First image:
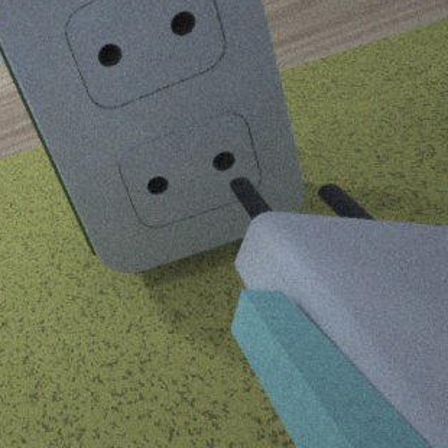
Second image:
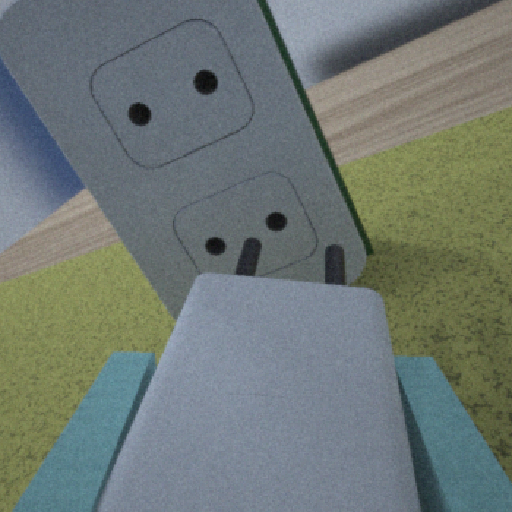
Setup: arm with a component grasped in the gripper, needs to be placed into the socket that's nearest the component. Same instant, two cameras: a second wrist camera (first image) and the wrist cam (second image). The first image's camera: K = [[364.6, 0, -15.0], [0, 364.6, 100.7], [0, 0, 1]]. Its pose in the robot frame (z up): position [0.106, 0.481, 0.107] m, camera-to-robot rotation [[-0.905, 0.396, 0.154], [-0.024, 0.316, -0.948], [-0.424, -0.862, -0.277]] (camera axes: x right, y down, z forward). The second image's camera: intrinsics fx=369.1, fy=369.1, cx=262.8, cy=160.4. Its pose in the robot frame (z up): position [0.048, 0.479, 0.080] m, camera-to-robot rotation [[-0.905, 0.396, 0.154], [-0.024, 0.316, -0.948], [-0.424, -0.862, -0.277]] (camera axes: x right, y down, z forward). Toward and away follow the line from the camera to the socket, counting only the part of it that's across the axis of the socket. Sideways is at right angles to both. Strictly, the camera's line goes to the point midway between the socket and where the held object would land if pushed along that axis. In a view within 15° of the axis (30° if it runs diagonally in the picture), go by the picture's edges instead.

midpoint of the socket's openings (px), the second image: (245, 234)
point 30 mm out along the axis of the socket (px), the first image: (264, 246)
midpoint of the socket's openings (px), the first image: (190, 173)
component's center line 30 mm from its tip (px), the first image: (386, 304)
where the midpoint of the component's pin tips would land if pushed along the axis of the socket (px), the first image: (239, 155)
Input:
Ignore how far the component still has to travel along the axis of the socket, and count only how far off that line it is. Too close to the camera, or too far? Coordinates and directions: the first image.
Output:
Too far.
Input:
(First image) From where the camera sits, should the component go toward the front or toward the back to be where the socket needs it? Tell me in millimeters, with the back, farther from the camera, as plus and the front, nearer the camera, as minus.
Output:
-6.0 mm
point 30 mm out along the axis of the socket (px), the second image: (235, 308)
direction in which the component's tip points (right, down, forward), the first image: [0.15, -0.44, 0.89]
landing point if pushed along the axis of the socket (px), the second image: (290, 215)
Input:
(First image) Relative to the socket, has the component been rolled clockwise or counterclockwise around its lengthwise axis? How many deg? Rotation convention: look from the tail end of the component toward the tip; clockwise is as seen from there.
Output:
clockwise, 25°
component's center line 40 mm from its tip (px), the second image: (270, 433)
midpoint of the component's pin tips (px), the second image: (293, 247)
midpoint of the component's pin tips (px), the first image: (282, 186)
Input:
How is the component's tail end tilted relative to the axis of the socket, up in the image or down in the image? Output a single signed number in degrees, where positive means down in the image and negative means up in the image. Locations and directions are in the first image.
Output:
11
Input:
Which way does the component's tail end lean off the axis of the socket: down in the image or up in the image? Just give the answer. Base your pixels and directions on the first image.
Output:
down
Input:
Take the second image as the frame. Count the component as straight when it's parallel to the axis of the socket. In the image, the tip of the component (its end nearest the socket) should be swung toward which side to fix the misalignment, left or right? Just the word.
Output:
left
